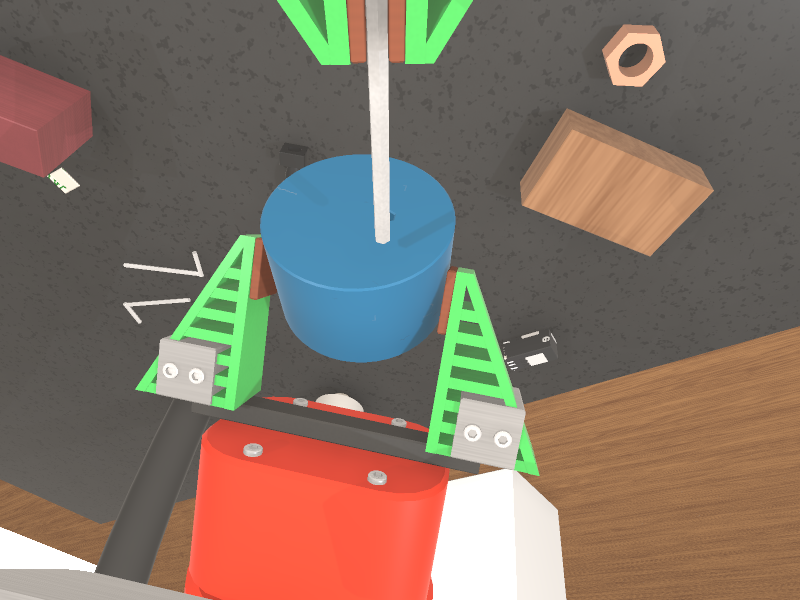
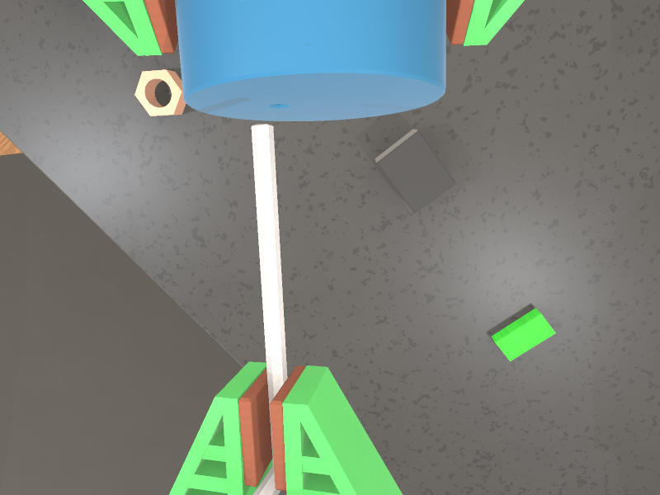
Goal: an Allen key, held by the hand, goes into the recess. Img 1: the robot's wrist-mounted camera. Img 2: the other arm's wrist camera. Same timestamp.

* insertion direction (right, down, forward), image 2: [-0.04, -0.99, -0.16]
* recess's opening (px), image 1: (387, 215)
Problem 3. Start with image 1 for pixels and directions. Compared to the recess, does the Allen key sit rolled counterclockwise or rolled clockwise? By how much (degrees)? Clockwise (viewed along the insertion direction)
20° counterclockwise
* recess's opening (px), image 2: (279, 106)
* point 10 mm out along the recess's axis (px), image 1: (386, 185)
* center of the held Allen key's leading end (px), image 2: (262, 125)
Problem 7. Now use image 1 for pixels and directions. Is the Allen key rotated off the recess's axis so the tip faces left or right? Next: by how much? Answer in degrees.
0°
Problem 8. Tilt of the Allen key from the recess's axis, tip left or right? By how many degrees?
0°
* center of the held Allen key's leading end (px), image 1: (382, 239)
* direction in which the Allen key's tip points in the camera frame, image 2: [-0.04, -0.99, -0.16]
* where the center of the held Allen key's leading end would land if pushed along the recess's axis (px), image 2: (260, 93)
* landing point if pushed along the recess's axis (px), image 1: (382, 254)
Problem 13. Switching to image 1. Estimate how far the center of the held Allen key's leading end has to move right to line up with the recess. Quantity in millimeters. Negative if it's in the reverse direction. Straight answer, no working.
1.3
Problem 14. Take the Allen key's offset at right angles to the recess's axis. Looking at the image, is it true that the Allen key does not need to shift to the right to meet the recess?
No
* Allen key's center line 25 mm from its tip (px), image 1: (380, 150)
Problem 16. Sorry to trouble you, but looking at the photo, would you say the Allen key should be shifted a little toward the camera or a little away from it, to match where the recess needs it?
away
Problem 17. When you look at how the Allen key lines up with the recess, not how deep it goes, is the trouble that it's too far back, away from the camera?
No
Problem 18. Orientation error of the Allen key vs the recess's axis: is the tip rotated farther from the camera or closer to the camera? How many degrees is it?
0°
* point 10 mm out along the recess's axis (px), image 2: (282, 156)
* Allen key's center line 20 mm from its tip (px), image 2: (269, 238)
